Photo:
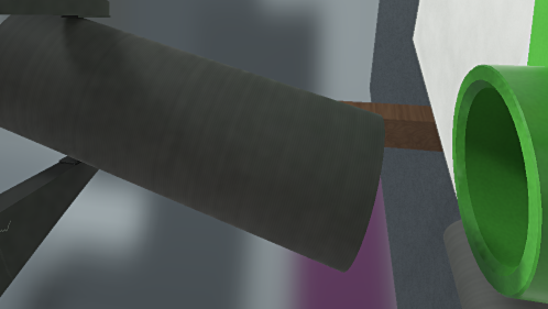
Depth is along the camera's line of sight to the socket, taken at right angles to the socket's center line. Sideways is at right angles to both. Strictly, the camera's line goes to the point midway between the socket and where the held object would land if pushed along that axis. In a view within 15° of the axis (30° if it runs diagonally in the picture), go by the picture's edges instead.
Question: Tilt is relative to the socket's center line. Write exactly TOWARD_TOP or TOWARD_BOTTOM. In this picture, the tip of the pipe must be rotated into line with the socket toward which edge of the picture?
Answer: TOWARD_TOP
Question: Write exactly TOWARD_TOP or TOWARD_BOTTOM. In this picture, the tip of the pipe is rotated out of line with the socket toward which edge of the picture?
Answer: TOWARD_BOTTOM
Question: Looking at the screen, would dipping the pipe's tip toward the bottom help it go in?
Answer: No
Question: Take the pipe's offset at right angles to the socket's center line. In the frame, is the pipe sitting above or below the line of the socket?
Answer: Below
